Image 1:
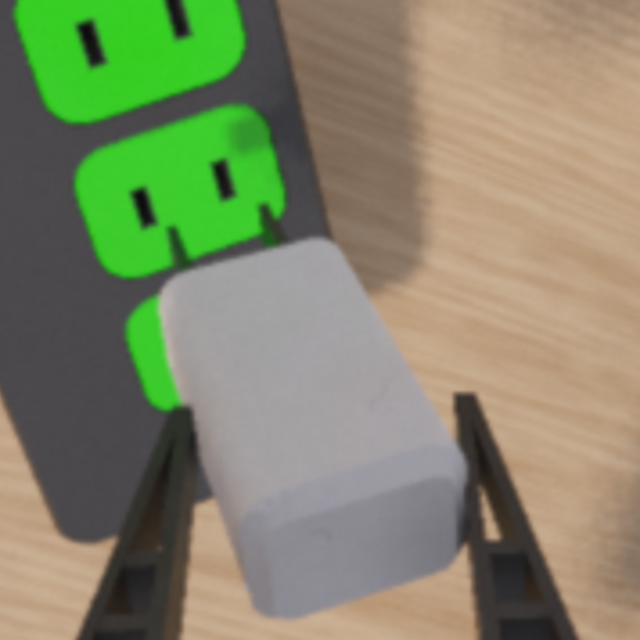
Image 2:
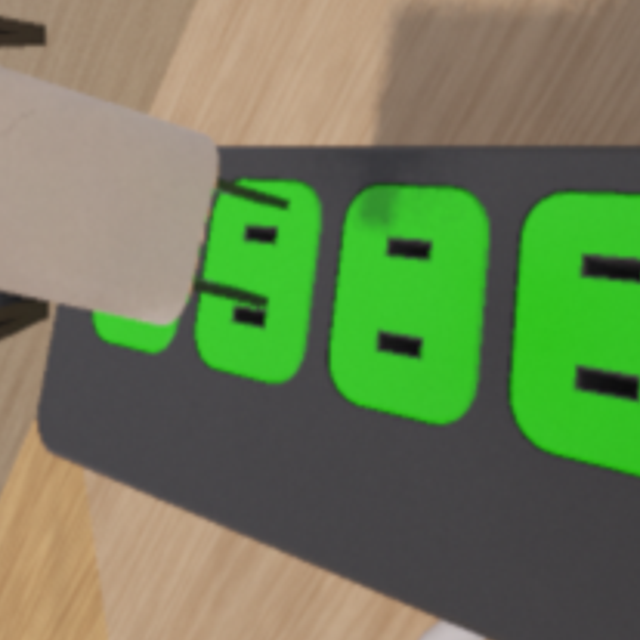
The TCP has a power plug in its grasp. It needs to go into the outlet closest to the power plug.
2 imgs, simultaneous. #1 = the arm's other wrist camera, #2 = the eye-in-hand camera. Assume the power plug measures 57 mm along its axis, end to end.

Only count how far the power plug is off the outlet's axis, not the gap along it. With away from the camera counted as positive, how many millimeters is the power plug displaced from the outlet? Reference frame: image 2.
6.2 mm
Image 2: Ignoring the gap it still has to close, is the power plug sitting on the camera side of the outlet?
No
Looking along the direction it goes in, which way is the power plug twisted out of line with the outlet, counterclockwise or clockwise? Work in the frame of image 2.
It's twisted 6.5° clockwise out of line.
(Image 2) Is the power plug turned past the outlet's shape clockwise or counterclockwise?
clockwise
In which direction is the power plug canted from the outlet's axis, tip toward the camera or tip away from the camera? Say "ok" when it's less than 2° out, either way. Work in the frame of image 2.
ok
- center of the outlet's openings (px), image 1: (184,194)
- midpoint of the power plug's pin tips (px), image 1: (219,231)
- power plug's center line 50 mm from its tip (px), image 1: (340,495)
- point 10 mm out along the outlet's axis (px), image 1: (199,229)
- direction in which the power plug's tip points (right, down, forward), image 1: [-0.29, -0.42, 0.86]
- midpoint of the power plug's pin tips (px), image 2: (264,249)
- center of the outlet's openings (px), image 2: (403,295)
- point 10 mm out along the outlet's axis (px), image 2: (353,282)
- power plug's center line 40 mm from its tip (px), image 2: (14,181)
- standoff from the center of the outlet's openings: 20.6 mm
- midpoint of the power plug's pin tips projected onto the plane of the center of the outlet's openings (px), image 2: (369,278)
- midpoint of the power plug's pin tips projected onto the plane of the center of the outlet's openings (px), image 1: (184,157)
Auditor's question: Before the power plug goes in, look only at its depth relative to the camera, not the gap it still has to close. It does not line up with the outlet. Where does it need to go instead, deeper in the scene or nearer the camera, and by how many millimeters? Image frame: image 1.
Deeper in the scene, 5.9 mm
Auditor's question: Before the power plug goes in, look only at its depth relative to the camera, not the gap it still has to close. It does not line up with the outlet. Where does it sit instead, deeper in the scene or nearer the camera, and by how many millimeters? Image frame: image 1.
Nearer the camera, 5.9 mm
